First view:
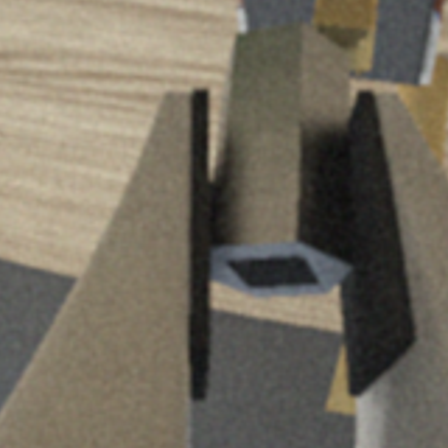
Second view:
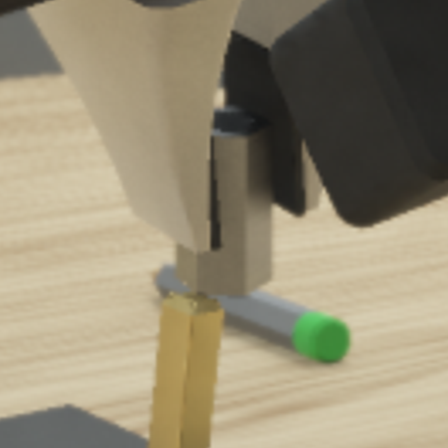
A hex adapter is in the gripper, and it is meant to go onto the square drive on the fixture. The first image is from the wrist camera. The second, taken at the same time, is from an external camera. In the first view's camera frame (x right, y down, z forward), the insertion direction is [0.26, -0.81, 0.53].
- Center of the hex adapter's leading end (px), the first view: (285, 62)
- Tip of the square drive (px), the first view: (340, 58)
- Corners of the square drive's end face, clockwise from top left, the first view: (315, 38), (366, 43), (363, 76), (315, 71)
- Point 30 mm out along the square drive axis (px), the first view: (285, 344)
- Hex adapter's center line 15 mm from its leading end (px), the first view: (279, 191)
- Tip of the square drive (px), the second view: (193, 296)
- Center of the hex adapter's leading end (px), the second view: (223, 280)
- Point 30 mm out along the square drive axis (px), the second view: (215, 79)
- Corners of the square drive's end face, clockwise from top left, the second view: (167, 293), (194, 288), (220, 299), (193, 303)
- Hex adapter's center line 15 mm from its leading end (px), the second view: (223, 177)
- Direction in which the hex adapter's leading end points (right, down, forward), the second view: [-0.03, 0.86, 0.50]
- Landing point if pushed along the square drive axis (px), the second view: (222, 291)
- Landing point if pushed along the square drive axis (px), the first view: (288, 51)
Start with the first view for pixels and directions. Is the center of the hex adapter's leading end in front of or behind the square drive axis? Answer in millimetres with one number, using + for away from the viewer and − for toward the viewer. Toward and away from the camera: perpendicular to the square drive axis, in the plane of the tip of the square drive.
0.6
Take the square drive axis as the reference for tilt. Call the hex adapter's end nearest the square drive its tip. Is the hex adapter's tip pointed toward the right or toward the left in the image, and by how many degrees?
Toward the left, 8°
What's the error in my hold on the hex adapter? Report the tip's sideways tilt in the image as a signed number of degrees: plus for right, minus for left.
-8°
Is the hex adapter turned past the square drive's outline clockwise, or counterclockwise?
counterclockwise
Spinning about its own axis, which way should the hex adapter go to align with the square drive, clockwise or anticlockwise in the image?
It should go clockwise.
